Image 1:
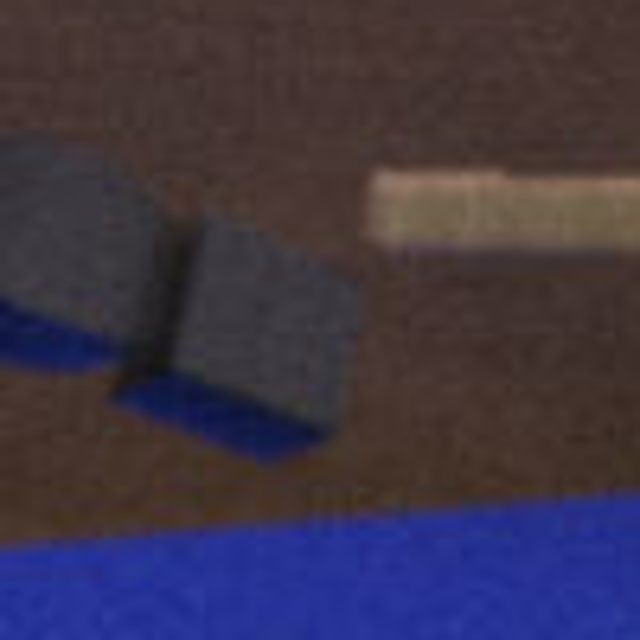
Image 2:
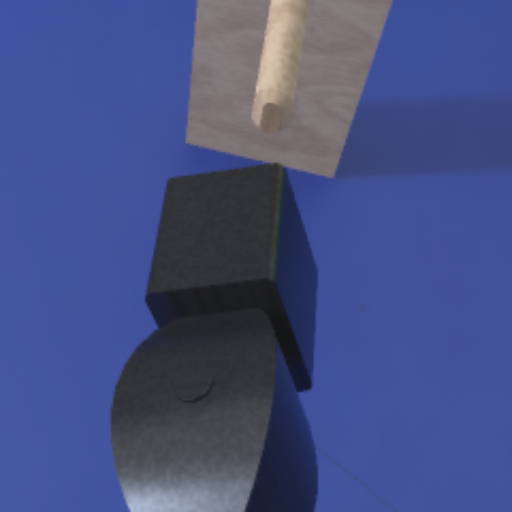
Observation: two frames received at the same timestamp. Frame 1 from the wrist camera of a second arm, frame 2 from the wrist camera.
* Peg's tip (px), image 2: [270, 118]
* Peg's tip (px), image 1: [371, 212]
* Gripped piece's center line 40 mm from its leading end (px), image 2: [219, 462]

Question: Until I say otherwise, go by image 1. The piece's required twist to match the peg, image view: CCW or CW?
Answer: CW

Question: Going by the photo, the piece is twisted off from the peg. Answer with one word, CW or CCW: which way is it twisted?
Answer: CCW

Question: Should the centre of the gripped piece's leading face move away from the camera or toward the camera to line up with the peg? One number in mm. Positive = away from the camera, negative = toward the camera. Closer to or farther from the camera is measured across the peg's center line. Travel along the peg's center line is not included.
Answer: -2.8

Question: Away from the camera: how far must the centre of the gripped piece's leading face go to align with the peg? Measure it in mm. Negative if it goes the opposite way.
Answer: -2.8

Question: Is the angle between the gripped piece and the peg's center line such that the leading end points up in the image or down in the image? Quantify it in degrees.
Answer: Down, 21°

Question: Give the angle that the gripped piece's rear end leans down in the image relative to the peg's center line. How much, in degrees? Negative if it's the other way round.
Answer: -21
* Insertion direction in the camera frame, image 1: [0.94, -0.01, 0.34]

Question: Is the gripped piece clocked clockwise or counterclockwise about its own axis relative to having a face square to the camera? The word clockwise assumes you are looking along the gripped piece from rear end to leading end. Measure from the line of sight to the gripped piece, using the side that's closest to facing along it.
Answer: Counterclockwise
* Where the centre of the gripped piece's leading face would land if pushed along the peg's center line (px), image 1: [361, 372]
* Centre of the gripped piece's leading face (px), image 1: [318, 372]
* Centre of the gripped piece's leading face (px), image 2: [246, 229]
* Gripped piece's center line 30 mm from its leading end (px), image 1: [90, 279]
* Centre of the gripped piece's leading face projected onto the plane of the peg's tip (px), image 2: [251, 194]

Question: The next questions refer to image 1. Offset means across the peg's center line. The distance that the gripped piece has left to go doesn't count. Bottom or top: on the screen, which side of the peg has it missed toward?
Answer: bottom

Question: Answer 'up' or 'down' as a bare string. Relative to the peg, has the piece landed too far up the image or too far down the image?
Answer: down
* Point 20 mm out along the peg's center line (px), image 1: [206, 210]

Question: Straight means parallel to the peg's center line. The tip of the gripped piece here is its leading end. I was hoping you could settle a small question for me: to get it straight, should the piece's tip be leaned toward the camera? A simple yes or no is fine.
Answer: Yes

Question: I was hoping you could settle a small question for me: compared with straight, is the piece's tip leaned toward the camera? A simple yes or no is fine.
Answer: No
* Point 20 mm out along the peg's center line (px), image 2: [246, 266]
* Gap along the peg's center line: 5.3 mm
